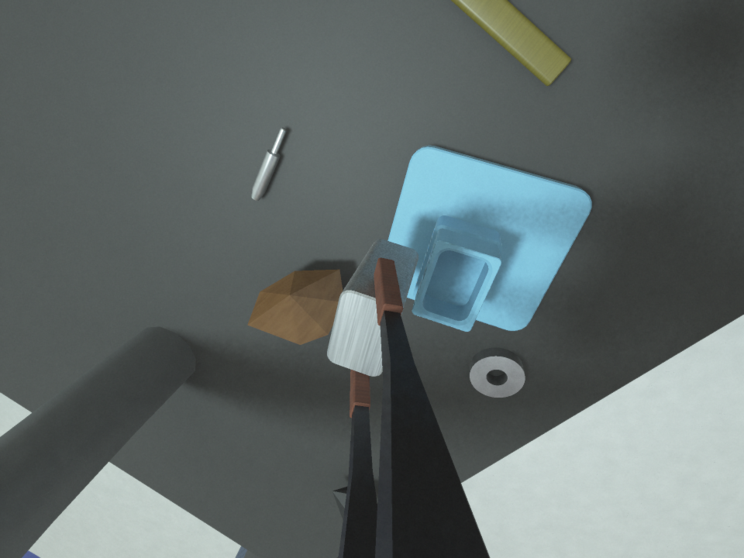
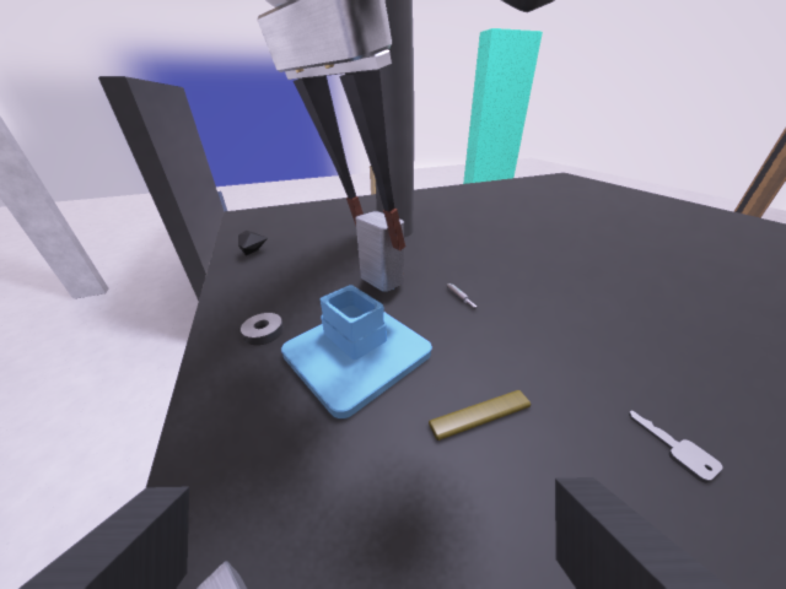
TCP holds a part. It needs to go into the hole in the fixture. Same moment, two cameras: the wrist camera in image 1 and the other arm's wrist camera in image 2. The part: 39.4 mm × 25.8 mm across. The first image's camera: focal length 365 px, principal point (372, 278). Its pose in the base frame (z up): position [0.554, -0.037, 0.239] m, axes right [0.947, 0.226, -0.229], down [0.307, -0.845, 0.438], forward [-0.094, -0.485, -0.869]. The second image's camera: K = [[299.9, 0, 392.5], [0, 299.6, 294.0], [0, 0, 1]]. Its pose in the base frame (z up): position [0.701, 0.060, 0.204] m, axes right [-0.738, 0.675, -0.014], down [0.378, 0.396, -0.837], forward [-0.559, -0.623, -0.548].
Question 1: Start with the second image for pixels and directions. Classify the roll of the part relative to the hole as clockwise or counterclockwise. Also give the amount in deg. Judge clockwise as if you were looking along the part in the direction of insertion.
Clockwise, 0.3°

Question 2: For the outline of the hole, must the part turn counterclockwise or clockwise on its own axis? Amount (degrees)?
Counterclockwise, 0.3°

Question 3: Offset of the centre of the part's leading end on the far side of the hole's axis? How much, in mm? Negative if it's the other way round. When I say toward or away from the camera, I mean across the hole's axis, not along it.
+22.4

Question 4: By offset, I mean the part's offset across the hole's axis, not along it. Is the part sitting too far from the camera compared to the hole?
Yes

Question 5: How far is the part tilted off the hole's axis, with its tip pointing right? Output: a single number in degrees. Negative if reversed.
0.0

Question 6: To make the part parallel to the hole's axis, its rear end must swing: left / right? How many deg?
0.0°
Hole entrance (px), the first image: (453, 288)
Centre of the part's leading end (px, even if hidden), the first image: (388, 274)
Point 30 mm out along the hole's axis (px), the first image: (451, 316)
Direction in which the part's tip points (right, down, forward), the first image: [0.23, -0.44, 0.87]
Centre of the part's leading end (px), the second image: (381, 280)
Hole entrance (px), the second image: (351, 301)
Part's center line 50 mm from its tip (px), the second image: (379, 230)
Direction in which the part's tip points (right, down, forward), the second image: [0.01, 0.84, 0.55]
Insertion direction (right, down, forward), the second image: [0.01, 0.84, 0.55]
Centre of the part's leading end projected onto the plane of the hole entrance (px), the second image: (382, 286)
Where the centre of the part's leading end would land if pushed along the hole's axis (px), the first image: (391, 269)

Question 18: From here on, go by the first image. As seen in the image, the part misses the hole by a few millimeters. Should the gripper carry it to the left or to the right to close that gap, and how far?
To the right, 37.2 mm

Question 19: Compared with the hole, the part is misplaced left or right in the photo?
Left
